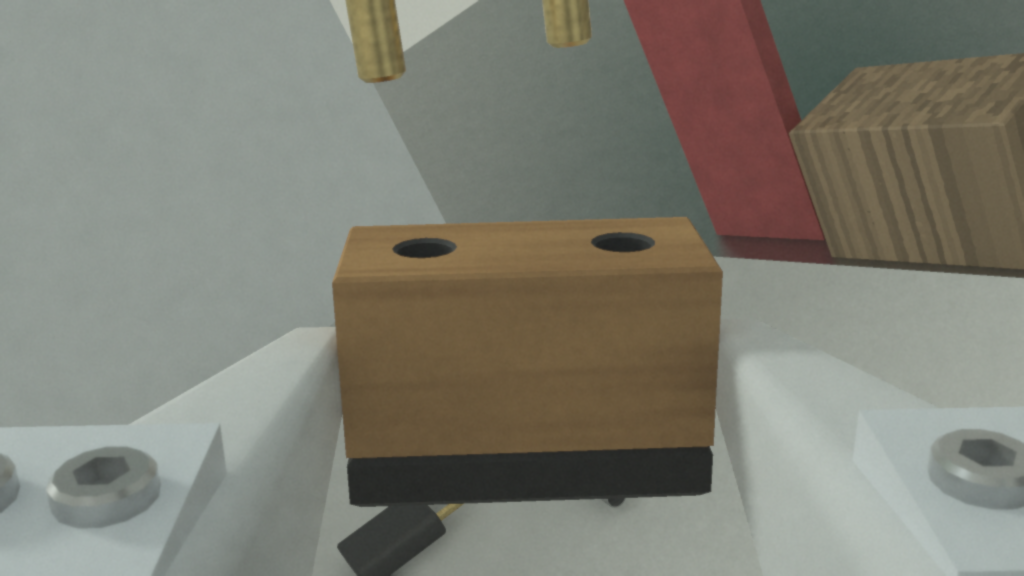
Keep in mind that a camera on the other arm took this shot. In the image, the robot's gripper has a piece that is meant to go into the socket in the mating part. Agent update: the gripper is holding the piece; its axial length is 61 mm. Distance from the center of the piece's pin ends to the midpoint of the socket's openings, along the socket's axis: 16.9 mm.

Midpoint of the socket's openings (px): [523, 244]
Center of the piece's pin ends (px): [479, 61]
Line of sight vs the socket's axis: 71.5°
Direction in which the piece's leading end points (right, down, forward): [0.13, 0.94, 0.32]
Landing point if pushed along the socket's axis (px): [484, 233]
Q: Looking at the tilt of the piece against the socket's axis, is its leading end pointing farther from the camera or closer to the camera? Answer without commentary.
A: Closer
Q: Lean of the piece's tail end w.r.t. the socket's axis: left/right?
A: Left
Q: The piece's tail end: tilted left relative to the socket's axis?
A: Yes
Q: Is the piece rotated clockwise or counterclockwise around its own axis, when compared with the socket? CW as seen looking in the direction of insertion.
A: Counterclockwise
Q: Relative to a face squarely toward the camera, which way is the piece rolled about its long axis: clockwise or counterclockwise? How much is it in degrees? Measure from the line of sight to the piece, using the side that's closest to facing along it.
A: 20.8° counterclockwise
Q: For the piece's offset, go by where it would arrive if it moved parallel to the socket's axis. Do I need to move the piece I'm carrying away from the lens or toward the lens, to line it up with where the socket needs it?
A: I need to move it toward the lens.
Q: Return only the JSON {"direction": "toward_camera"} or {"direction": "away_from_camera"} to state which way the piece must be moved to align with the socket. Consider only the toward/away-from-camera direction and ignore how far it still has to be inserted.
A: {"direction": "toward_camera"}
